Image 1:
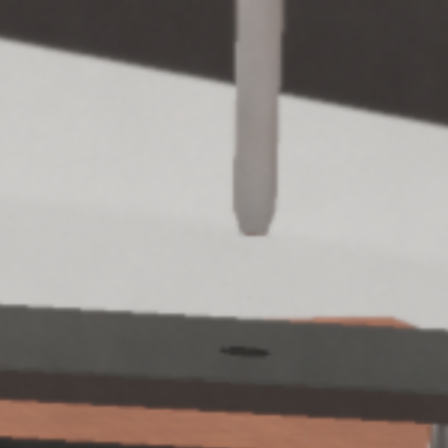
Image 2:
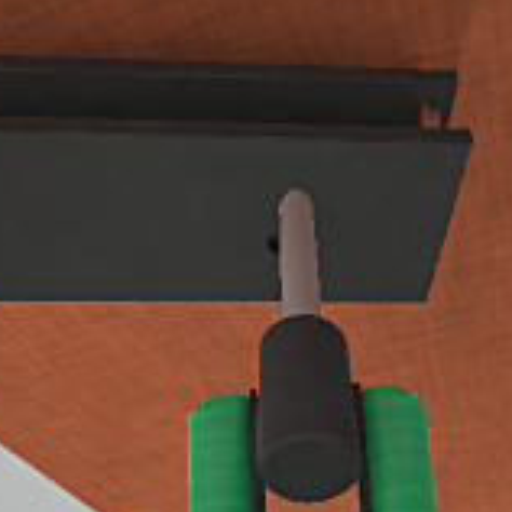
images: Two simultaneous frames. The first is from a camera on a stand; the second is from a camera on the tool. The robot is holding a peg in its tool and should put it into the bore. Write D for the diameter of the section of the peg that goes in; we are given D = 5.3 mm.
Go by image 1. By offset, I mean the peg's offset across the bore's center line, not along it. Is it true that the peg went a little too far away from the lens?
Yes
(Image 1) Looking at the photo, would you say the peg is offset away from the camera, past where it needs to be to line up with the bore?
Yes
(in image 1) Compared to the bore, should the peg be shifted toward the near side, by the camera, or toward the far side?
Toward the near side, 19.8 mm.
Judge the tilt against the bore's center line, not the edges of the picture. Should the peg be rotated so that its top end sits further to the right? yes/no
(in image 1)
yes
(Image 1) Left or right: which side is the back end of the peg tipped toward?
Left
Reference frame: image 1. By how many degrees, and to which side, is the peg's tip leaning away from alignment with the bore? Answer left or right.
2 degrees, right
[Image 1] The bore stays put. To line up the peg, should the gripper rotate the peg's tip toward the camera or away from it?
Rotate the tip 13° away from the camera.
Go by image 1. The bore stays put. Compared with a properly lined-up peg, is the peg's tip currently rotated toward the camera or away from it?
The tip is rotated 13° toward the camera.
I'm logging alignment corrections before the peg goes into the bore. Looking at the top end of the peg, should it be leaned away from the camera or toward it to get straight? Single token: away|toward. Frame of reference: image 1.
toward
